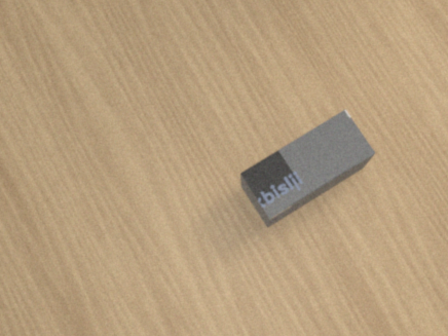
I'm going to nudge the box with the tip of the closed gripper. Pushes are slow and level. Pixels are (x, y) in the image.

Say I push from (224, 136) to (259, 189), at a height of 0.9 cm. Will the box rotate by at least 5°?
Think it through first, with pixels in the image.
In the image, it goes mostly down.
The center of mass is at (305, 170).
The push's line passes left of the center of mass.
Pushing down, left of the center of mass, turns it counterclockwise.
Answer: Yes.
